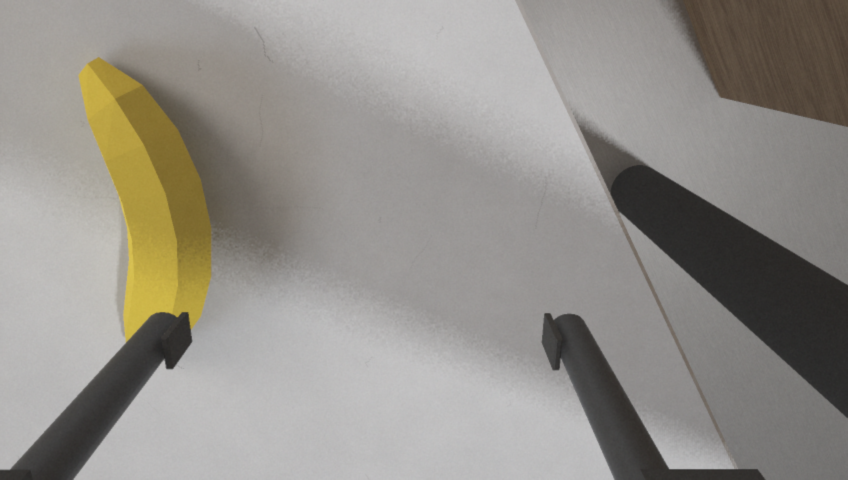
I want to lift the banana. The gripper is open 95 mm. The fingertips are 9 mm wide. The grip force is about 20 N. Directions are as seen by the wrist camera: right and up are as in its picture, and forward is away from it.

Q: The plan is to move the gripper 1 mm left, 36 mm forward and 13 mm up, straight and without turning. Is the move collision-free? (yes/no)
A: yes

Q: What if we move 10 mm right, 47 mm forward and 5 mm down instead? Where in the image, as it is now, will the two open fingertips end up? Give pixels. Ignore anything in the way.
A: (272, 320) and (544, 321)

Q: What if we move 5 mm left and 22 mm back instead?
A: (132, 341) and (541, 342)
